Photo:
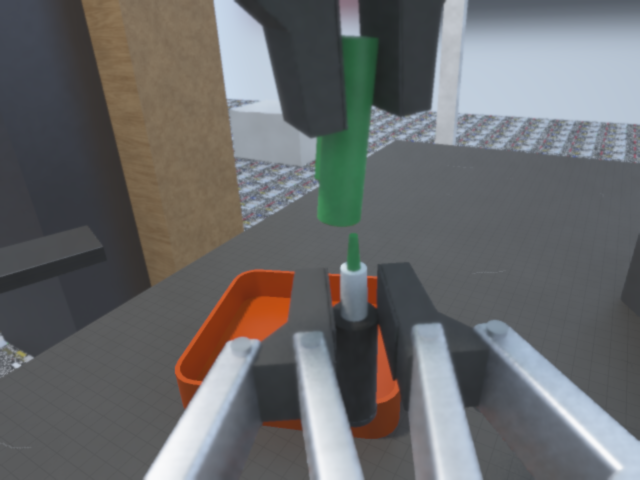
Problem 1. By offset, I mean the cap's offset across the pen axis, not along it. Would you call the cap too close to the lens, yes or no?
No
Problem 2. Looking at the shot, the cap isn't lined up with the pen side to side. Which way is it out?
Left
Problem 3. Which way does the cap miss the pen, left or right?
left
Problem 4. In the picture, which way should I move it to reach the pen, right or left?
right
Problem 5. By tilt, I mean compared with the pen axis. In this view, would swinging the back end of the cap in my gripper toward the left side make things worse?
No
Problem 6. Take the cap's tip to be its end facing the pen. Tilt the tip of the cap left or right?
Right
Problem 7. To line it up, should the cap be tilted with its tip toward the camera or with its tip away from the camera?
Tilt it 3.2° with its tip away from the camera.
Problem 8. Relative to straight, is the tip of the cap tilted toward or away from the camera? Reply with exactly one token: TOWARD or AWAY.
TOWARD
